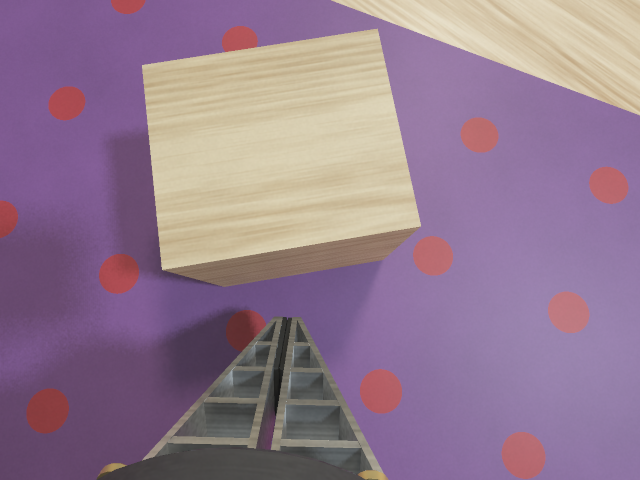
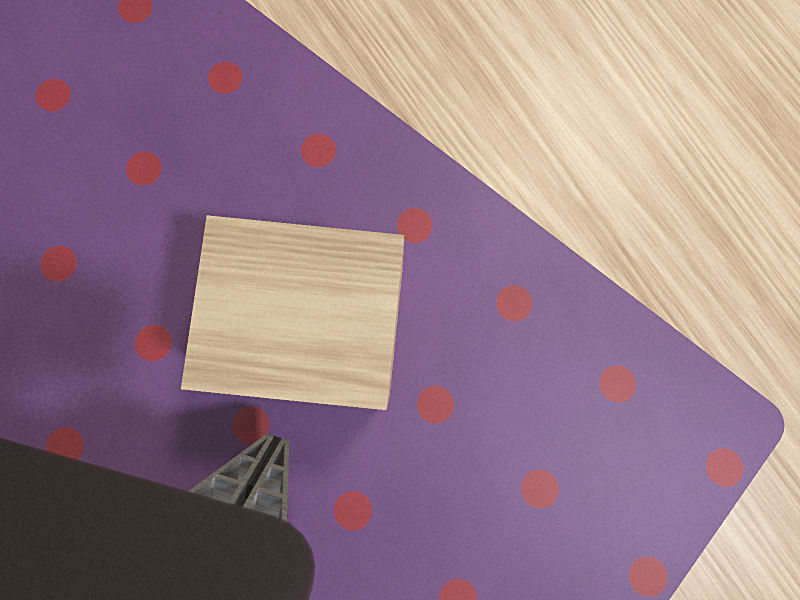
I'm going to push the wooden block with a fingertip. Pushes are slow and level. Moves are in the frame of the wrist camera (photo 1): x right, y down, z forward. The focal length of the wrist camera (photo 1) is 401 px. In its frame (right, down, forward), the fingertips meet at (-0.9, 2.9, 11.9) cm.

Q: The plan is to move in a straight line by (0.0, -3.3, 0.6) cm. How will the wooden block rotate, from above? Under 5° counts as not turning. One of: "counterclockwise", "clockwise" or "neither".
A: neither

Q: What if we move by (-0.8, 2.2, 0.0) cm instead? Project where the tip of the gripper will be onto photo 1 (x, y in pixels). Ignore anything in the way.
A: (262, 413)

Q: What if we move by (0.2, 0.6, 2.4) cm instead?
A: (297, 339)

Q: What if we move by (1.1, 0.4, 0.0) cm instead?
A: (324, 351)
